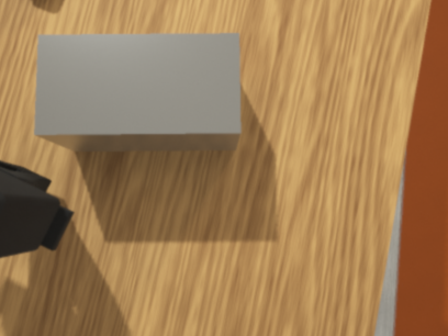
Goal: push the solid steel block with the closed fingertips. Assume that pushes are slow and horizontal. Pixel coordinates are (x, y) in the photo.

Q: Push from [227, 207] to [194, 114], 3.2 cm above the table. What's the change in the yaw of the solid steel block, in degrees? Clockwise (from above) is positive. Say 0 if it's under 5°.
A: -24
